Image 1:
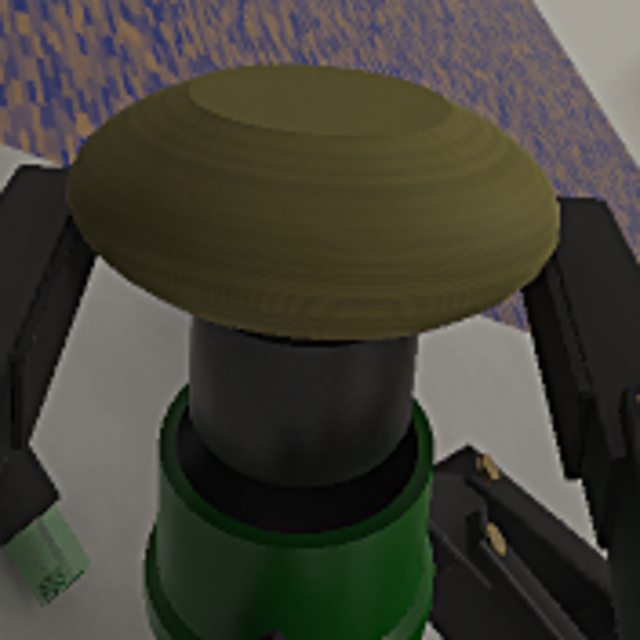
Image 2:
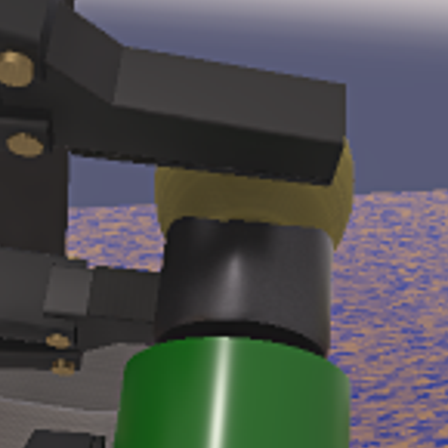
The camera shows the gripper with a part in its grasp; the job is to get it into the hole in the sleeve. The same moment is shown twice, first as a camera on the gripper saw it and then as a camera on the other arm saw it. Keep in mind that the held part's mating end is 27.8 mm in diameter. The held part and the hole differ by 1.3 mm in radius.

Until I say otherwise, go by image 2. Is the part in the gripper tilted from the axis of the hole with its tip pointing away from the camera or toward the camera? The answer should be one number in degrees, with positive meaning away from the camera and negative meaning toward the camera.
0
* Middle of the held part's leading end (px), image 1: (299, 405)
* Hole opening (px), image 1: (298, 436)
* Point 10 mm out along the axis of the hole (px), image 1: (302, 369)
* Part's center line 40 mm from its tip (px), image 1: (318, 114)
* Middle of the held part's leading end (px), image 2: (240, 355)
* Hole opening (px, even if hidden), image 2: (237, 383)
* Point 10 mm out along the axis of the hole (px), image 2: (242, 323)
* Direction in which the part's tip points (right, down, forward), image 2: [-0.06, 0.86, -0.51]
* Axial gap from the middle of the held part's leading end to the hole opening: 4.6 mm
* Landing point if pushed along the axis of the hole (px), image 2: (237, 383)
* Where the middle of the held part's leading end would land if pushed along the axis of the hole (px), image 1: (298, 436)
